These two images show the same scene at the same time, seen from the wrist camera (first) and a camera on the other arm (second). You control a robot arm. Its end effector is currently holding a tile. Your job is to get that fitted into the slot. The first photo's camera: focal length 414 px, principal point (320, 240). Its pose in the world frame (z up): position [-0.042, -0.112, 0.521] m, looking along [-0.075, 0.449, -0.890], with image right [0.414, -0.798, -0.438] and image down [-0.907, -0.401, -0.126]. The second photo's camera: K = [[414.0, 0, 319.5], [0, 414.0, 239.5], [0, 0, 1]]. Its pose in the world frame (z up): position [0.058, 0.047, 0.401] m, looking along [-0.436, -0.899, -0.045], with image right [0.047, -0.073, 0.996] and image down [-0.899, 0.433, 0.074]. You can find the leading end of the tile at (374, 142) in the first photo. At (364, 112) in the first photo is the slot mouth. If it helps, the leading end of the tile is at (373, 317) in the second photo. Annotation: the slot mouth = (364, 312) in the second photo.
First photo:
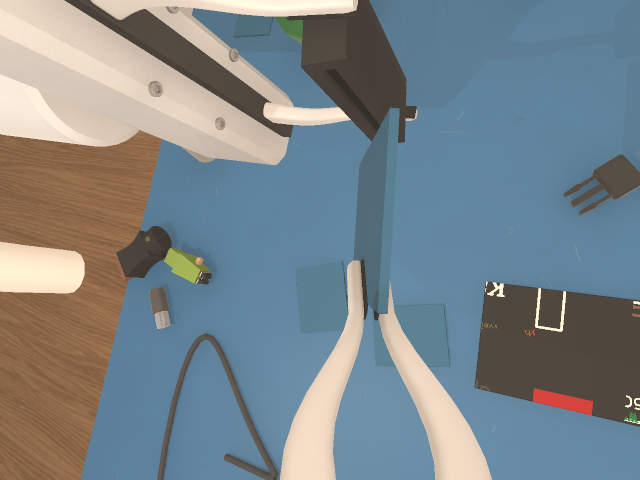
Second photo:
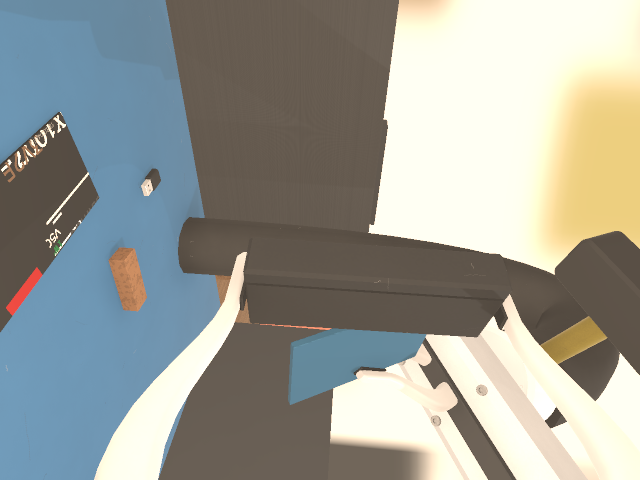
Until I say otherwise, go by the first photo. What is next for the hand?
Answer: Roll the tile 25° counterclockwise, as seen from its back end. Shift the tile 3.4 mm left and 6.1 mm farther from the camera. Then push it straight in.
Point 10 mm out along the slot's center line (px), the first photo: (362, 145)
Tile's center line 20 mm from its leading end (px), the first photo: (370, 213)
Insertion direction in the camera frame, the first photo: [0.04, -1.00, 0.06]
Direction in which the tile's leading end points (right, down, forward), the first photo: [0.07, -1.00, 0.04]
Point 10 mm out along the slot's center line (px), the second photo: (359, 329)
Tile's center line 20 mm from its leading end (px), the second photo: (364, 347)
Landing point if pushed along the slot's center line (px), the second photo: (379, 298)
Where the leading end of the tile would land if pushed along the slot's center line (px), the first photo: (376, 104)
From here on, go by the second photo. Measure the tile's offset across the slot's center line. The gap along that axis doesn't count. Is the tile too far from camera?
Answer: Yes
